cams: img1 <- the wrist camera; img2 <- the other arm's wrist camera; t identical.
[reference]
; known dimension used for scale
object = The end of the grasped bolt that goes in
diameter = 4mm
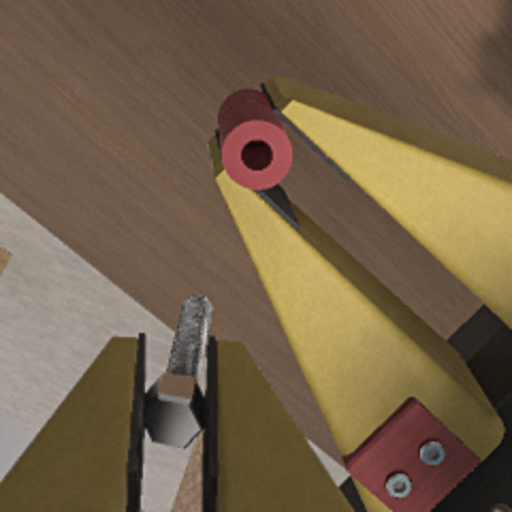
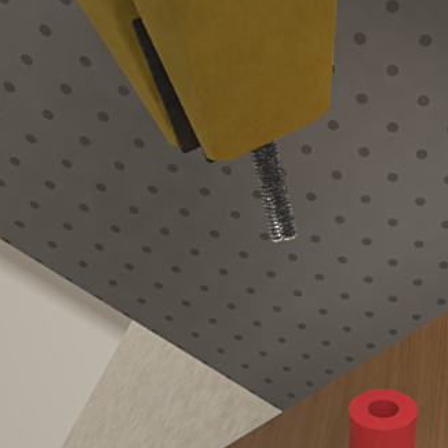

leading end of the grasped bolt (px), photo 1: [197, 307]
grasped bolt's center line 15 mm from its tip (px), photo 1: [180, 382]
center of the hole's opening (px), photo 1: [257, 155]
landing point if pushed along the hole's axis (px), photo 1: [196, 225]
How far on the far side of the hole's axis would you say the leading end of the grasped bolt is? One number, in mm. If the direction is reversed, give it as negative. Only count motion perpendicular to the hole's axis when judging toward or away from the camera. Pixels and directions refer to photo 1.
+10
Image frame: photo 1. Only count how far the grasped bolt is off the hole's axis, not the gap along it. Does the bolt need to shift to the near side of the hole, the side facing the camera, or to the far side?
near
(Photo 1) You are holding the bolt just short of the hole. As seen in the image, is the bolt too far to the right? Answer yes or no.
No
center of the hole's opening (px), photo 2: [383, 408]
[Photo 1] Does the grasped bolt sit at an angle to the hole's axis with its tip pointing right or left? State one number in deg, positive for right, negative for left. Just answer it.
+9
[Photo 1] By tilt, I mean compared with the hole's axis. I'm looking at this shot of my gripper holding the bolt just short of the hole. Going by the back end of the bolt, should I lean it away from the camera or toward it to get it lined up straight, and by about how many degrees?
Toward the camera, 7°
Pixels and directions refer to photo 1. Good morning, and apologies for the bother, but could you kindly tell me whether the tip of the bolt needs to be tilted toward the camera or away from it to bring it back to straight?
Away
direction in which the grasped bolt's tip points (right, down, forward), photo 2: [0.17, 0.94, 0.30]
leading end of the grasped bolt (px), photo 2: [285, 237]
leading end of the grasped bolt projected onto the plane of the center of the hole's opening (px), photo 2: [291, 410]
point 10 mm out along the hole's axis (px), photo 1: [261, 174]
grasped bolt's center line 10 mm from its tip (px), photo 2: [269, 172]
